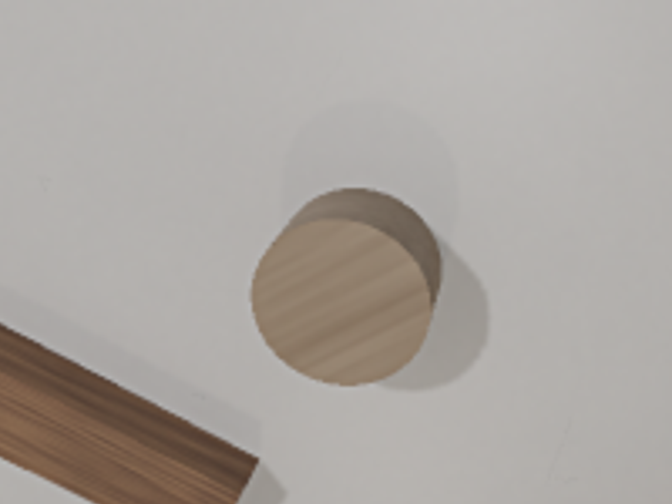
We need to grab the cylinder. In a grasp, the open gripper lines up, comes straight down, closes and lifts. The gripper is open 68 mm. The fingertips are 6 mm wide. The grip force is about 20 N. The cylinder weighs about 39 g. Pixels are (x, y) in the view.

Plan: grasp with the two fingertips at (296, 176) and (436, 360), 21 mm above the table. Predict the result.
It's held firmly, and lifts cleanly.
